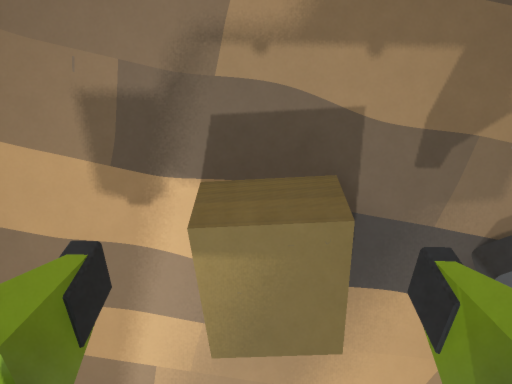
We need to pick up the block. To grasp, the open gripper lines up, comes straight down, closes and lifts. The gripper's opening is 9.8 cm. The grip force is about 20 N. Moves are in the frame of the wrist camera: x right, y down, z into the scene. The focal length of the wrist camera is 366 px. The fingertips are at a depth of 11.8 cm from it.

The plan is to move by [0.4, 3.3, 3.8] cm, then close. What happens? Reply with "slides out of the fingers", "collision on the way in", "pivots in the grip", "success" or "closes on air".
success
